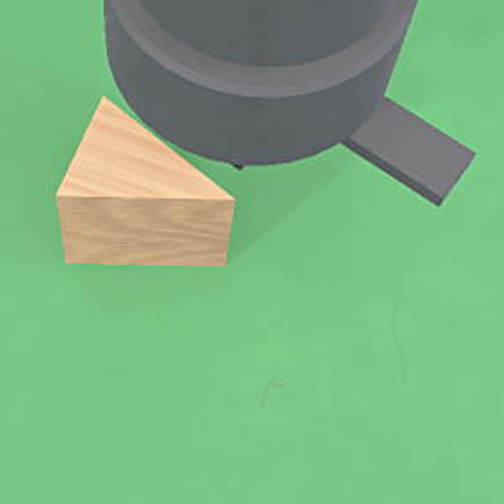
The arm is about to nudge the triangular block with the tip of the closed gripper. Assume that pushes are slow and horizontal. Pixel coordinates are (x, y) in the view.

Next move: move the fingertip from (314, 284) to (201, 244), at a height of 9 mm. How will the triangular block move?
It slides along with almost no turn.
